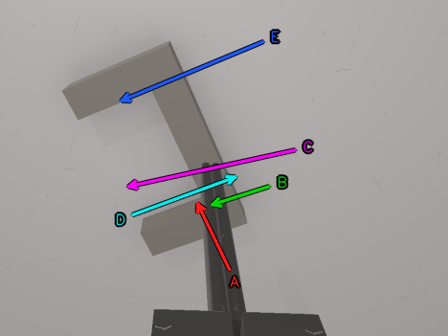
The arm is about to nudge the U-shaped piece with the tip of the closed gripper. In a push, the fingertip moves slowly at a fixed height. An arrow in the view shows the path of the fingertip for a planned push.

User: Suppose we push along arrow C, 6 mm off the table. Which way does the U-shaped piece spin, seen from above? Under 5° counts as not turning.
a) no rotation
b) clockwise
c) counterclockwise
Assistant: b
